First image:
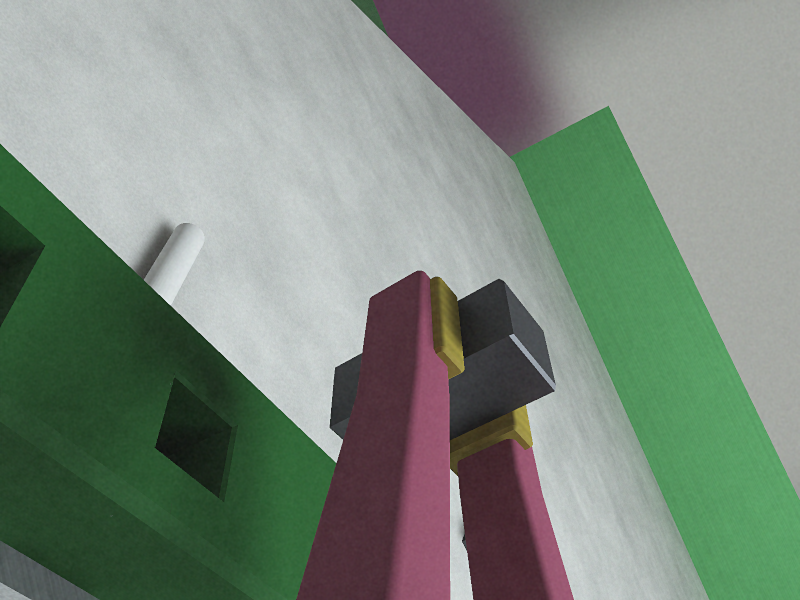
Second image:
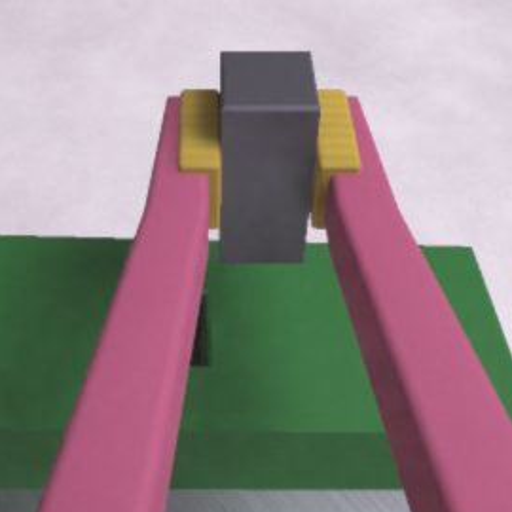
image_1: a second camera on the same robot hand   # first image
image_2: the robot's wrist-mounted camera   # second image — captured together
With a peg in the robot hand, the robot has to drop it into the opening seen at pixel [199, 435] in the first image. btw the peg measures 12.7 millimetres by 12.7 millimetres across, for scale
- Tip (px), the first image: [355, 420]
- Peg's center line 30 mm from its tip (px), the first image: [521, 336]
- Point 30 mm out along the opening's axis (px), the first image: [366, 358]
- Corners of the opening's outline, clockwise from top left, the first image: [177, 375], [234, 425], [222, 496], [158, 446]
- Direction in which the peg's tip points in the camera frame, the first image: [-0.81, 0.46, 0.36]
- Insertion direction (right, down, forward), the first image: [-0.85, 0.41, 0.32]
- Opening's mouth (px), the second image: [166, 326]
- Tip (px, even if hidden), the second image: [259, 233]
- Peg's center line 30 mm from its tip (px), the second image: [267, 85]
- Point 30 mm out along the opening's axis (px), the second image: [175, 202]
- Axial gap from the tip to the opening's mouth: 19.0 mm
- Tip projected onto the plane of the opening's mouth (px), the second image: [246, 306]
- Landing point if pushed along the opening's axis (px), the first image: [259, 461]

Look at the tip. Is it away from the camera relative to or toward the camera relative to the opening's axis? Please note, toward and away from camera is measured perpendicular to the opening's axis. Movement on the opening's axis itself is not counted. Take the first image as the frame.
Away

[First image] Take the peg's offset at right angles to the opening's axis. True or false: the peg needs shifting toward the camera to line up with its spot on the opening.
True

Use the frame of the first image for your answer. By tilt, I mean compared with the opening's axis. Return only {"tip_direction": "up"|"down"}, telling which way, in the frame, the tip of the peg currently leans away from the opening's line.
{"tip_direction": "down"}

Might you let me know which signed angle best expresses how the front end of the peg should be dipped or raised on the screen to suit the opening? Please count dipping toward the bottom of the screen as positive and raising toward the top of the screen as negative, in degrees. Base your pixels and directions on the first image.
-3°

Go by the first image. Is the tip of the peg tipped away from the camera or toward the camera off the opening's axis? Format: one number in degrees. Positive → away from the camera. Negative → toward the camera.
3

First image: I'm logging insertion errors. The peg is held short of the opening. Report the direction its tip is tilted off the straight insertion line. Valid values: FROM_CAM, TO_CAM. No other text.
FROM_CAM

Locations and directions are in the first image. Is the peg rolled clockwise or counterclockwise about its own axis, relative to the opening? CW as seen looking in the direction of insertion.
Clockwise

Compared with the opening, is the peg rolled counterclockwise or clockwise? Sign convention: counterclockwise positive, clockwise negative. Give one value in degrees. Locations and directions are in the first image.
-2

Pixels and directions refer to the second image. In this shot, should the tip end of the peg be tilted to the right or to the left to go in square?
It should be tilted to the left.

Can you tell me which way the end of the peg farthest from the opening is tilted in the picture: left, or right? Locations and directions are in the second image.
Left
